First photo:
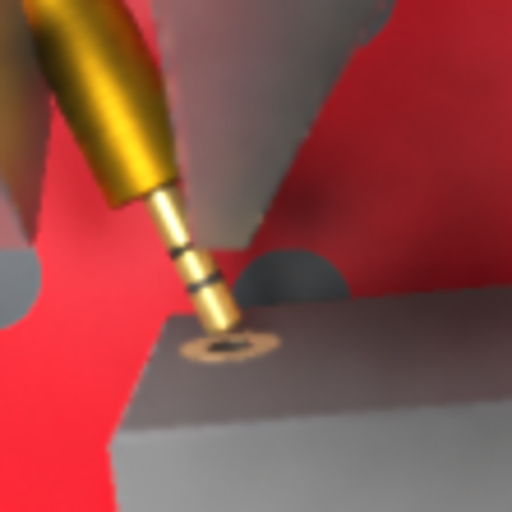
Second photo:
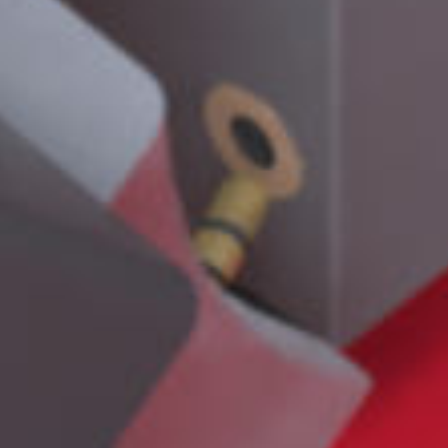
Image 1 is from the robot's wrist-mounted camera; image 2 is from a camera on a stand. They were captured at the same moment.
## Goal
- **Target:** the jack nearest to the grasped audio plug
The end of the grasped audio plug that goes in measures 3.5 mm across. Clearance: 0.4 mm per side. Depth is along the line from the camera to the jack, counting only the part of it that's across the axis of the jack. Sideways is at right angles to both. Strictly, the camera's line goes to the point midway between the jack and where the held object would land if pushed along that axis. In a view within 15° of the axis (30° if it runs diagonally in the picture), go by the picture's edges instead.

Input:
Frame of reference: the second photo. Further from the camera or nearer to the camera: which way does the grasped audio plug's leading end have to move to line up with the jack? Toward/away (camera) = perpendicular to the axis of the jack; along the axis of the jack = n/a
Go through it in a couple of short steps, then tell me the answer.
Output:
The second photo: tip at (250, 188), jack at (253, 142)
The first photo: tip at (227, 329), jack at (229, 346)
Let g be the gap along the axis, d the offset away from the second photo's camera, and s the offset downward in the second photo
s ≈ 2.3 mm
In the second photo it looks 1.9 mm out along the axis: 0.86 g + 0.51 d = 1.9
In the first photo it looks 0.0 mm across the axis (right is positive): 0.62 d - 0.78 s = 0.0
Solving: g = 0.5 mm, d = 2.9 mm
Answer: nearer
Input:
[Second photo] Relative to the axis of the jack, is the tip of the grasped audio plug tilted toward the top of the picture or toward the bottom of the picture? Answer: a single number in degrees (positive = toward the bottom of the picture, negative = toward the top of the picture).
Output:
-21
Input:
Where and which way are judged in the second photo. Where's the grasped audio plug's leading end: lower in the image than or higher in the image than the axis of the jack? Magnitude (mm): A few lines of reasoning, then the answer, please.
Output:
Tip at (250, 188), jack at (253, 142)
Gap along the axis ≈ 0.6 mm
Pushed straight in, it lands at (257, 183)
Its miss has a component of 35.7 px toward the bottom of the picture
Scale that way ≈ 15.37 px/mm
Offset = 35.7 / 15.37 = 2.3 mm
Answer: 2.3 mm lower
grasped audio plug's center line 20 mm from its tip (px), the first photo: (127, 126)
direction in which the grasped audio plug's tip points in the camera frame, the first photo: [0.43, 0.90, 0.11]
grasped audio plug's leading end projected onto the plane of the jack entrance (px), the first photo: (228, 335)
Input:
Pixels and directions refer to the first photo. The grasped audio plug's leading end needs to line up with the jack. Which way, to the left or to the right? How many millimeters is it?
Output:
0.0 mm
